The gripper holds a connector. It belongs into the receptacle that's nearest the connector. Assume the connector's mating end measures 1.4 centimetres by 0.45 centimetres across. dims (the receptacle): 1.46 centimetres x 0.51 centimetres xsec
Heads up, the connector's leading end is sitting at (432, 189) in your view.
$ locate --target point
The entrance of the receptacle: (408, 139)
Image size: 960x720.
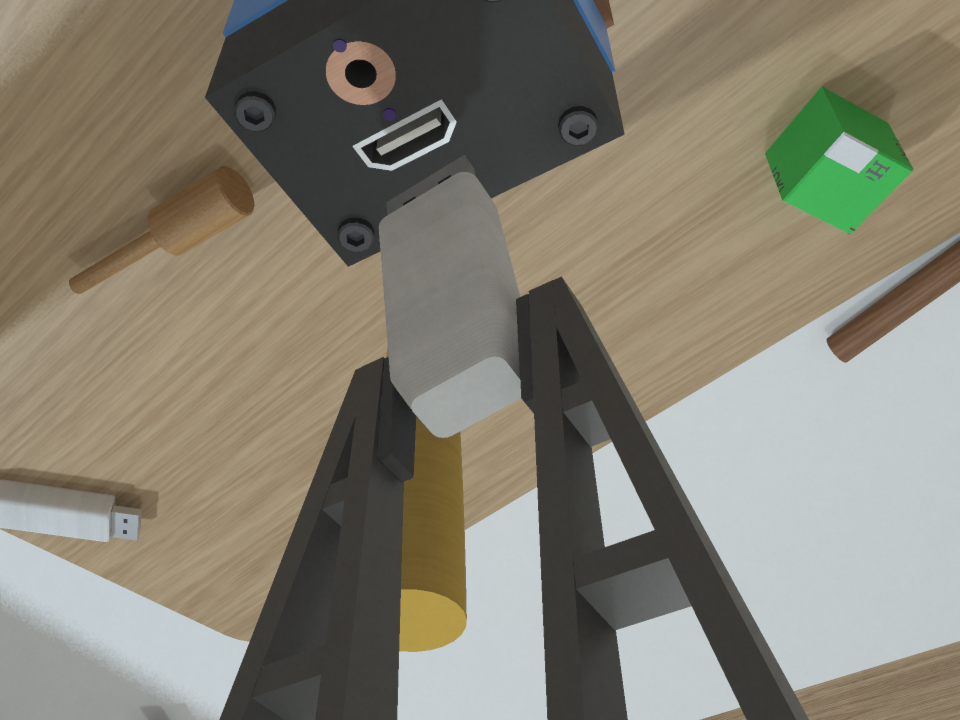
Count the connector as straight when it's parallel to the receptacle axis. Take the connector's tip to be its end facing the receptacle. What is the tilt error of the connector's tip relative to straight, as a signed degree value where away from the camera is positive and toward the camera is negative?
+7°
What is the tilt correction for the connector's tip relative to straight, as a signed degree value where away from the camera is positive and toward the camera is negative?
-7°
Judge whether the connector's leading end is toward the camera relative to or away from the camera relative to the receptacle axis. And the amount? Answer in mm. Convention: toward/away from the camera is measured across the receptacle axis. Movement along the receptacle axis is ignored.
1 mm away
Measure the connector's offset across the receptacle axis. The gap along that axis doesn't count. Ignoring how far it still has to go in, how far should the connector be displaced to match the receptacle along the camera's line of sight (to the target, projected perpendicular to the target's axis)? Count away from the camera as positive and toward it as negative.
-1 mm
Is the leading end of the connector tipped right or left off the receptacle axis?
Left
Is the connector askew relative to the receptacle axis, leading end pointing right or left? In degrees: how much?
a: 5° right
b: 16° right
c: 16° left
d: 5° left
d
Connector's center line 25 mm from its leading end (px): (447, 277)
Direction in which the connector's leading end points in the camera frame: [-0.11, -0.60, 0.80]
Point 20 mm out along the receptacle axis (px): (402, 215)
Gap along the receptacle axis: 11 mm
